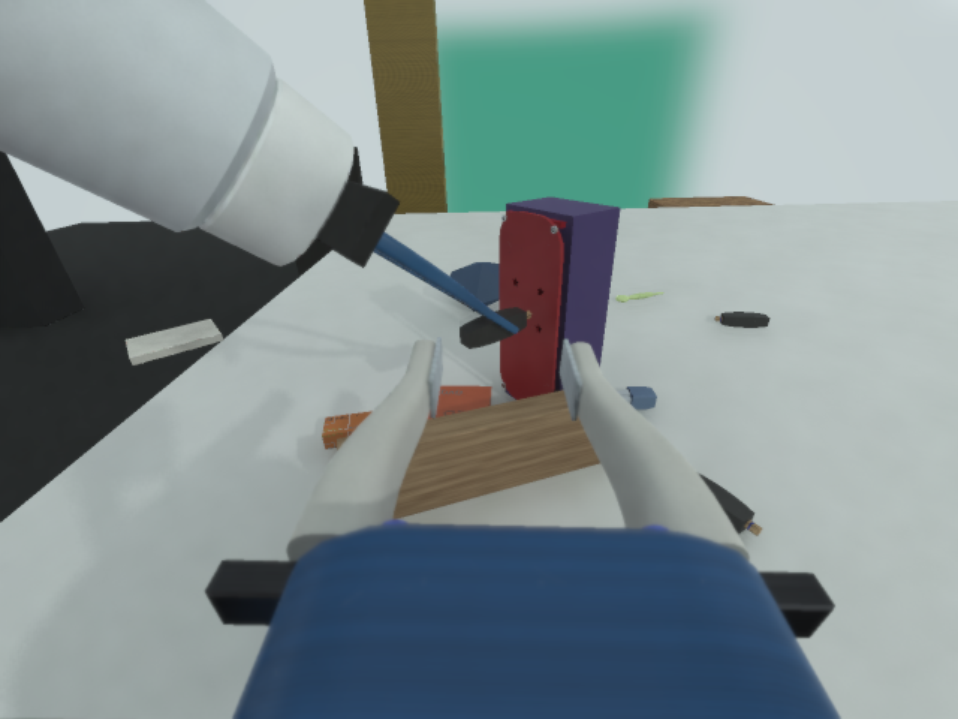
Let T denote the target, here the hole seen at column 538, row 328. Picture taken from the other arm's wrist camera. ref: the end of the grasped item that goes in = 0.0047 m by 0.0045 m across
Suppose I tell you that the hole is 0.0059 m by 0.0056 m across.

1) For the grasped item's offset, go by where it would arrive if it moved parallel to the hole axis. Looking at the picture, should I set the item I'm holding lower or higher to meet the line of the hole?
lower
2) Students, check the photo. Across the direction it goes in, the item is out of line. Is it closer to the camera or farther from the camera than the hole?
Closer
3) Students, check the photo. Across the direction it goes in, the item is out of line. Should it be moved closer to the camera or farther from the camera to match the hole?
Farther
